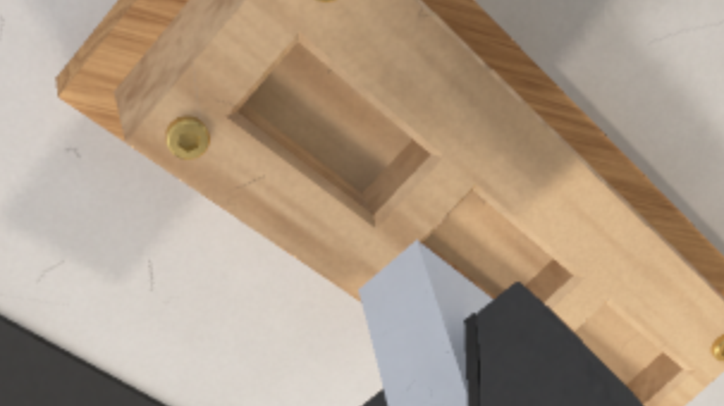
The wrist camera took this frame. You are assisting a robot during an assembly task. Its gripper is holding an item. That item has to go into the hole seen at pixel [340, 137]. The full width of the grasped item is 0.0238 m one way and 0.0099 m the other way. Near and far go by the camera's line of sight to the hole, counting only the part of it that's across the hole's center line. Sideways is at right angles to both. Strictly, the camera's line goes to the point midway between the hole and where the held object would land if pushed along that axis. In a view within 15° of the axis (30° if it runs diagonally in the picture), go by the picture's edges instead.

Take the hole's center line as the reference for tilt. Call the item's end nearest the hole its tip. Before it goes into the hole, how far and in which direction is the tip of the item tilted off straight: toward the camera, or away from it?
3° toward the camera
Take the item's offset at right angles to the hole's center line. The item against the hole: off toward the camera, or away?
away
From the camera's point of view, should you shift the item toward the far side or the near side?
The near side
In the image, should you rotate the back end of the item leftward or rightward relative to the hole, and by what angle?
Rightward, 8°
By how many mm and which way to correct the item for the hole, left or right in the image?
1.2 mm left
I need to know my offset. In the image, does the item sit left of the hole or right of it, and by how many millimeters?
Right of it, 1.2 mm
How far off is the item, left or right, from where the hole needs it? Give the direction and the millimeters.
1.2 mm right
